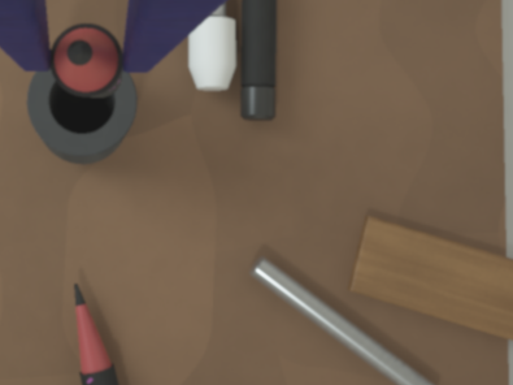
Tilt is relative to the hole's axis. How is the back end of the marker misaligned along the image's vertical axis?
Tilted down

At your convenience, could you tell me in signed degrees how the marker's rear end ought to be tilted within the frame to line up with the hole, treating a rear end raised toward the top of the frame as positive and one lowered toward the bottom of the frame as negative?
+7°

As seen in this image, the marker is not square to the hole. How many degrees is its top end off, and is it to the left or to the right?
2 degrees, to the left

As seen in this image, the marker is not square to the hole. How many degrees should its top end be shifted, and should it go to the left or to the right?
2 degrees, to the right

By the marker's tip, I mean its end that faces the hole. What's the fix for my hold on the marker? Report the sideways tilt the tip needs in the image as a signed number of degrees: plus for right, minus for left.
-2°

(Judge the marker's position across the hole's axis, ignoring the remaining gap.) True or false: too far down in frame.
False

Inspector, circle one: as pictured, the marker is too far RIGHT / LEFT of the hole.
Right

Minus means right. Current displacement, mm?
-4.5 mm

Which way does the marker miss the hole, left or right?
right
